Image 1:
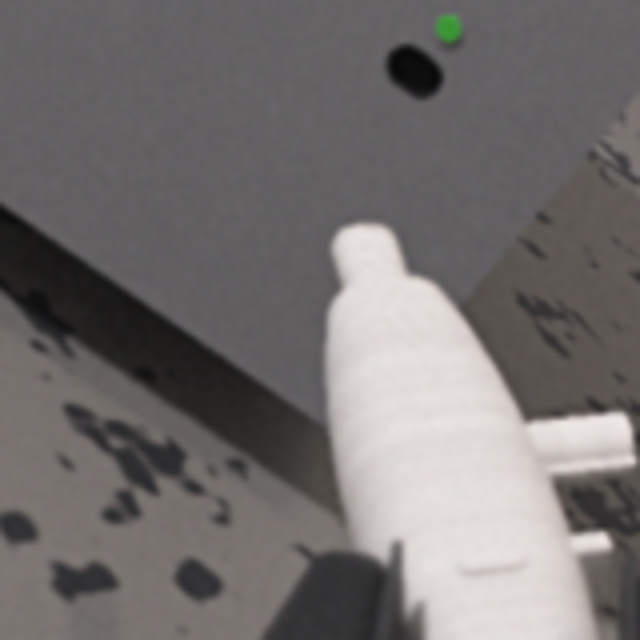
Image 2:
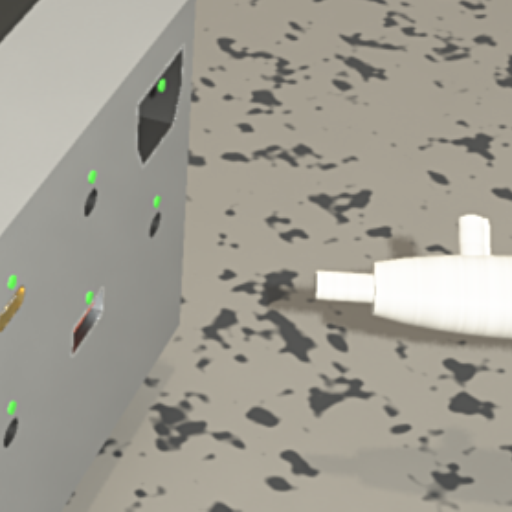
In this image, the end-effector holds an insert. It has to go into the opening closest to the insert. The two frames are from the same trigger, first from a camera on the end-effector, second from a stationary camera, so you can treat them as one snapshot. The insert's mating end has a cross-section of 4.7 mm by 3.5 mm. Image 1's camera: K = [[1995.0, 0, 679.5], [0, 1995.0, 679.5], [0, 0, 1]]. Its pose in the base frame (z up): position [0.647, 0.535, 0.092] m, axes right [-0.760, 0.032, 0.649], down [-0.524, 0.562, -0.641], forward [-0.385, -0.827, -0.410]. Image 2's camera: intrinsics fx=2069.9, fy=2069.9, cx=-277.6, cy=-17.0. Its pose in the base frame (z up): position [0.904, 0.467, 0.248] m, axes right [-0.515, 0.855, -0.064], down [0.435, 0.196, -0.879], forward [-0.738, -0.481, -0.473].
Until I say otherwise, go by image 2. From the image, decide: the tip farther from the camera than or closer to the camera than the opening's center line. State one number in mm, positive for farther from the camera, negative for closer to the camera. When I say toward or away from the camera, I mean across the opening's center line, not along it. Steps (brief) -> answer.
Image 2: tip at [316, 284], opening at [155, 224]
Image 1: tip at [363, 245], opening at [414, 71]
Let g be the gap along the axis, d the offset away from image 2's camera, and s the offset downward in image 2
s ≈ 2.8 mm
In image 2 it looks 27.3 mm out along the axis: 0.96 g + 0.27 d = 27.3
In image 1 it looks 12.8 mm out along the axis: 0.31 g + 0.82 d + 0.49 s = 12.8
Solving: g = 27.4 mm, d = 3.6 mm
Answer: 3.6
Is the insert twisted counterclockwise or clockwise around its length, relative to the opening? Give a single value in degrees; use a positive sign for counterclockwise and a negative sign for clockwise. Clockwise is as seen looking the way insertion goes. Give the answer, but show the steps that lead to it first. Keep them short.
Across its tip, its midline runs from [316, 271] to [316, 298]
Matched to the opening, that would run from [315, 276] to [317, 293]
So it's rolled about 36° counterclockwise
Answer: 36
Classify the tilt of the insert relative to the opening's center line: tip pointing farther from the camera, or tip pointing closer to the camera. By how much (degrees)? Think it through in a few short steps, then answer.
If it were straight, the insert would be seen about 79° from end-on
It's seen about 96° from end-on
Its rear end leans 96 - 79 = 17° farther from the camera, so its tip points closer to the camera
Answer: Closer, 17°
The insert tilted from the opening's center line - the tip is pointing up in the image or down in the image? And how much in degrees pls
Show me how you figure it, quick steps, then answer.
Tip at [316, 284]
20 mm back along its center line: [443, 293]
If it were straight, that would be at [440, 318]
The difference has a component of 25.2 px up in the image
At about 6.24 px/mm, that's 25.2 / 6.24 = 4.0 mm
Its rear end leans asin(4.0 / 20) = 12° that way, so its tip points down in the image
Answer: Down, 12°
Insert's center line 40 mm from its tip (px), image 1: [490, 630]
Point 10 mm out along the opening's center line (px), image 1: [404, 111]
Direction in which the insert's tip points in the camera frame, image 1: [-0.29, -0.72, 0.63]
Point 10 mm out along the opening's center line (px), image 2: [212, 239]
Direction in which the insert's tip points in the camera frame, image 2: [-0.98, -0.04, 0.18]
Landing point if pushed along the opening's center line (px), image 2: [156, 242]
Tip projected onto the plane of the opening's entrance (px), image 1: [395, 121]
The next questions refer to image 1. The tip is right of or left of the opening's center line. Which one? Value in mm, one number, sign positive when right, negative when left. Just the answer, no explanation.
-0.5
